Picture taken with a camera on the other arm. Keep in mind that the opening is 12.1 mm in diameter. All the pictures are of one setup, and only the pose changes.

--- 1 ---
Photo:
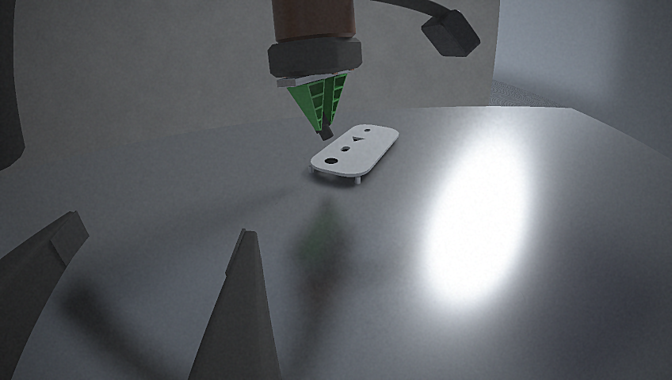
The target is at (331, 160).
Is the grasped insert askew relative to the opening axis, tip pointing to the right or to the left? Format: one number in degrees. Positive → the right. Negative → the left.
25.9

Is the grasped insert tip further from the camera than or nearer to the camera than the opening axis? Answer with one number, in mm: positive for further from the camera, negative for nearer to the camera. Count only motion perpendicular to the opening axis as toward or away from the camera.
-1.9

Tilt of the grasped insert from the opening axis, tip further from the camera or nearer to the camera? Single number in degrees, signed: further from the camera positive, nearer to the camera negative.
-9.5

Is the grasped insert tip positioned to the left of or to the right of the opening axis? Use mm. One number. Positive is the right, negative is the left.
-2.5

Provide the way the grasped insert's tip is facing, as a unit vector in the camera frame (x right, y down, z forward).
[0.44, 0.83, 0.33]

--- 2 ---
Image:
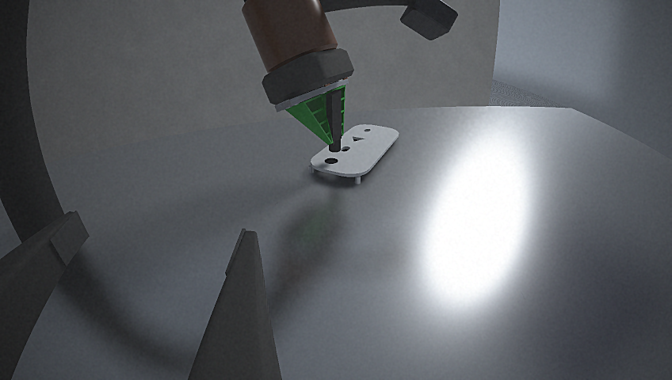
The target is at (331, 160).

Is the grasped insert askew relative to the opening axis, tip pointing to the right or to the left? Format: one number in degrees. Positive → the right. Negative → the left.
0.9

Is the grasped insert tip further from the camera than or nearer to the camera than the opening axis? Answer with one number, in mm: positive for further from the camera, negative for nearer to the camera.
2.1

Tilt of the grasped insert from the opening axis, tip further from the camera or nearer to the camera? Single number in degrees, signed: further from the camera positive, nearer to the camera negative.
2.1

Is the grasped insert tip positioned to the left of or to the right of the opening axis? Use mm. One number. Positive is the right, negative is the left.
3.4

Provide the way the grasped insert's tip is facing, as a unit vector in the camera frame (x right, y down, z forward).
[0.02, 0.84, 0.54]

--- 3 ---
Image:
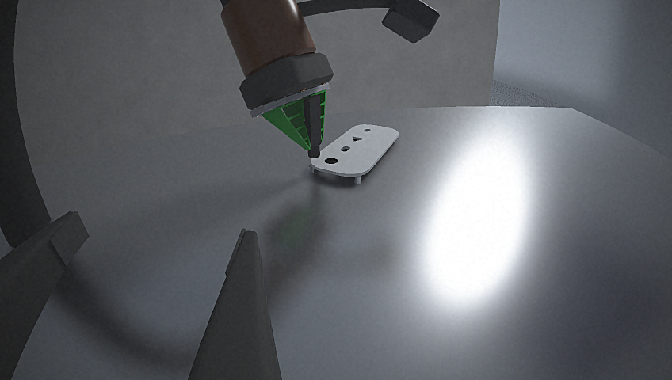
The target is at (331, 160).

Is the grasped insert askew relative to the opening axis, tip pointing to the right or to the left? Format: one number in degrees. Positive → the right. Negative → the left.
0.1

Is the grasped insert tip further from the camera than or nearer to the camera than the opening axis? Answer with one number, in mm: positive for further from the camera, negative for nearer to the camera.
-3.3

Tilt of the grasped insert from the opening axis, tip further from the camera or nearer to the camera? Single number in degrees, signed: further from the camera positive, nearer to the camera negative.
2.1

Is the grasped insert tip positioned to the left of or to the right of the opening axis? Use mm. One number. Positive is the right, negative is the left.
-15.6

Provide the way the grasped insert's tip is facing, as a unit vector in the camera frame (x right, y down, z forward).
[0.00, 0.84, 0.54]

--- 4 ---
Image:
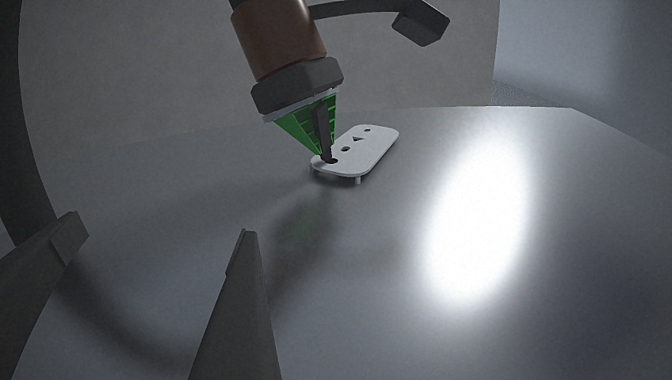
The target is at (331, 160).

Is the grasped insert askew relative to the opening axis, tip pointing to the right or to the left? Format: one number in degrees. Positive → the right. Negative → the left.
5.5

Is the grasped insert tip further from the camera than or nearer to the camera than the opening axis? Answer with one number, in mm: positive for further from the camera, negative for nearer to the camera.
0.6

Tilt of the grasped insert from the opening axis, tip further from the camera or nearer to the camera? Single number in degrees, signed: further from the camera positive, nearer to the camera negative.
14.3

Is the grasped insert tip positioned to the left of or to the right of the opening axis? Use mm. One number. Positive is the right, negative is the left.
-4.5

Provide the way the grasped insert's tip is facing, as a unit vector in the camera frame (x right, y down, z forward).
[0.09, 0.70, 0.71]

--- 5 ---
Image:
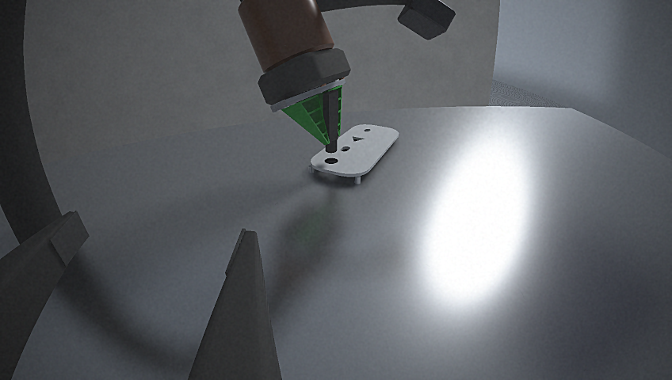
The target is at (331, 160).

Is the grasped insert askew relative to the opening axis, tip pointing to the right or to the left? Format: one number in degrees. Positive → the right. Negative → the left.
0.0

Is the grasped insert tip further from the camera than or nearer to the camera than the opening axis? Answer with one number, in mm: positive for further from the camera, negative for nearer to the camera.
0.0

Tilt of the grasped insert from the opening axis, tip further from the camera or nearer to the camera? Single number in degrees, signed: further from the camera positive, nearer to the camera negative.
0.0

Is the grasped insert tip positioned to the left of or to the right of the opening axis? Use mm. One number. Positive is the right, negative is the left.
0.0

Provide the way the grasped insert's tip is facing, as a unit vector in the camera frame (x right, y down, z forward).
[0.00, 0.86, 0.51]

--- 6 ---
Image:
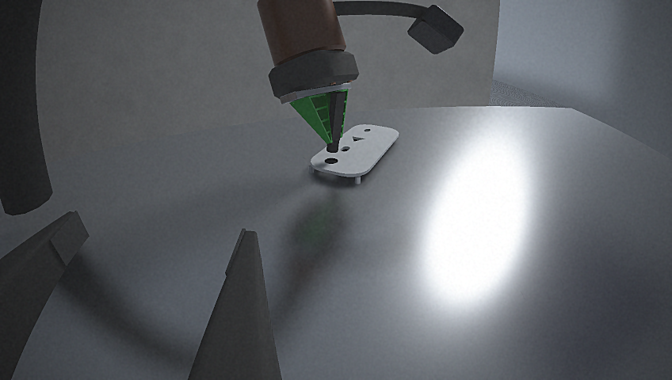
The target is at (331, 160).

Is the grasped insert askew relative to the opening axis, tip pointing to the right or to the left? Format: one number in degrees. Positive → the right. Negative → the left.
-5.9

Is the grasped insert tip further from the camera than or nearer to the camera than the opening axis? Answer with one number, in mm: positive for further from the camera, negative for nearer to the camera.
1.9

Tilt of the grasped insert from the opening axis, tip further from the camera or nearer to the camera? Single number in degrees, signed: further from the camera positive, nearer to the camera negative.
-3.8

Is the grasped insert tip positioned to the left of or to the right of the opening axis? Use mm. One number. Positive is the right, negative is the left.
1.0

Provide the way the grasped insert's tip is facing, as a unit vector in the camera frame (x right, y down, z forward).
[-0.10, 0.89, 0.45]

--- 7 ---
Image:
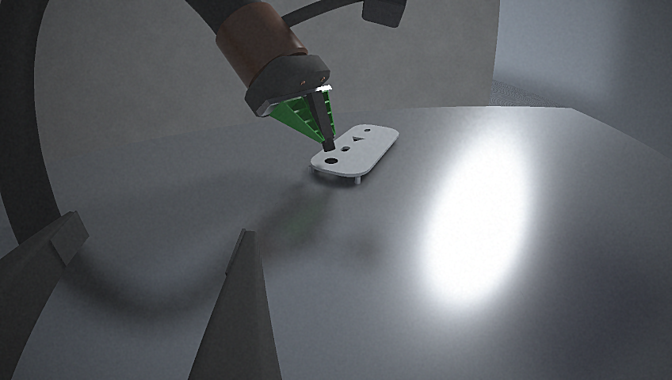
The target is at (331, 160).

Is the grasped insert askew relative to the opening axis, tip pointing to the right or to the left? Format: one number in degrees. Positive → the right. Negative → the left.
14.5

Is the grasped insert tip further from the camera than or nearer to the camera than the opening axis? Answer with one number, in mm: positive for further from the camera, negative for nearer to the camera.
-1.9

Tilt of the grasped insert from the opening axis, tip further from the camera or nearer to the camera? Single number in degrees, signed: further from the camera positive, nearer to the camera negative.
-12.6

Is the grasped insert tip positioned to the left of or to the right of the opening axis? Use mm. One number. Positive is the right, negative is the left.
-1.1

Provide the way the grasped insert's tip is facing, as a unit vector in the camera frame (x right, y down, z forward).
[0.25, 0.92, 0.31]

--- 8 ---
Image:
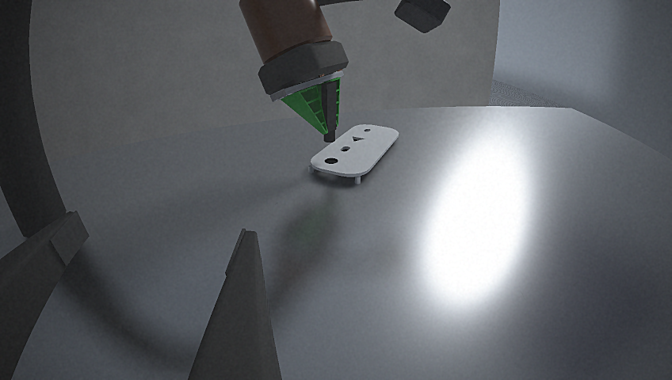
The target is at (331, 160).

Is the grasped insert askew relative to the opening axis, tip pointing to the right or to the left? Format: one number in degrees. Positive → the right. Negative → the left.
0.1

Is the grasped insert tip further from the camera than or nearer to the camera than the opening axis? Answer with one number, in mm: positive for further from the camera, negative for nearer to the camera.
9.0

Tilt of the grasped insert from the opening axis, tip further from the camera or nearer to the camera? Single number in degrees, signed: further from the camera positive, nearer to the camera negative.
-0.5

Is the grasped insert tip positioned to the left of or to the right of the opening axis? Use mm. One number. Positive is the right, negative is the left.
-1.4

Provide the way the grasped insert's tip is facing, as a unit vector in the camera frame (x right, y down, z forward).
[0.00, 0.86, 0.50]
